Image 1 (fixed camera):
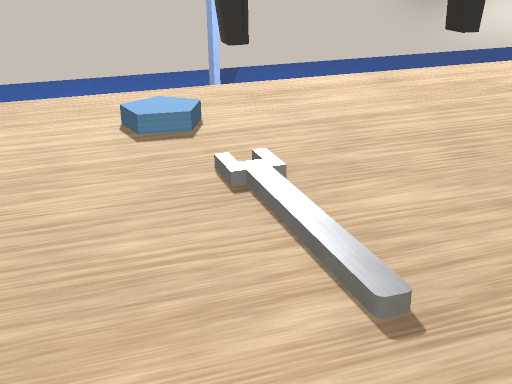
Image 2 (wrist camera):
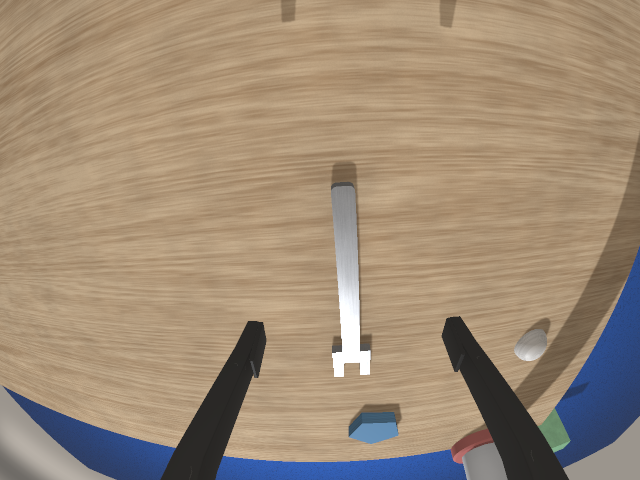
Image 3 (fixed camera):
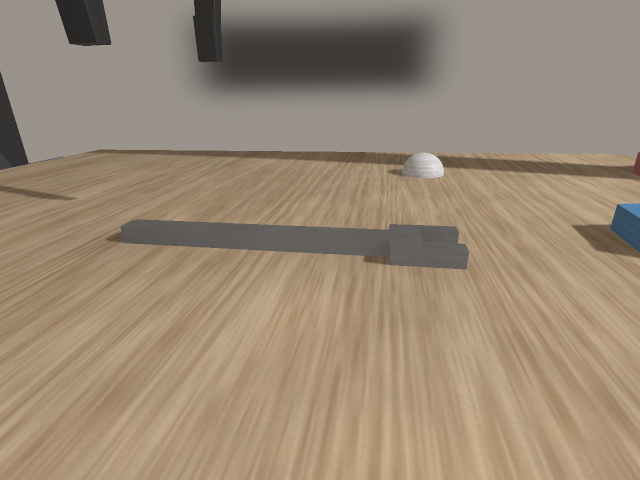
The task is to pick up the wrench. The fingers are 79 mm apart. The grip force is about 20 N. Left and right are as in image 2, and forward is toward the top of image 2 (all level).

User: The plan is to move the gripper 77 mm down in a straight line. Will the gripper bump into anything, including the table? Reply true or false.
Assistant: false
